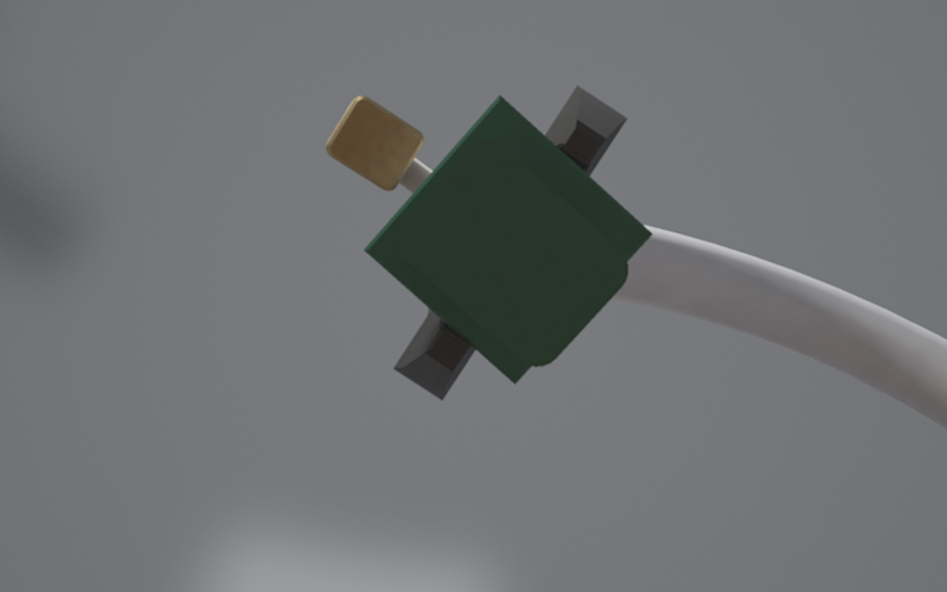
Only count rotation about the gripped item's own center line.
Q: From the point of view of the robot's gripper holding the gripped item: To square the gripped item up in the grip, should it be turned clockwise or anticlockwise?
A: Clockwise
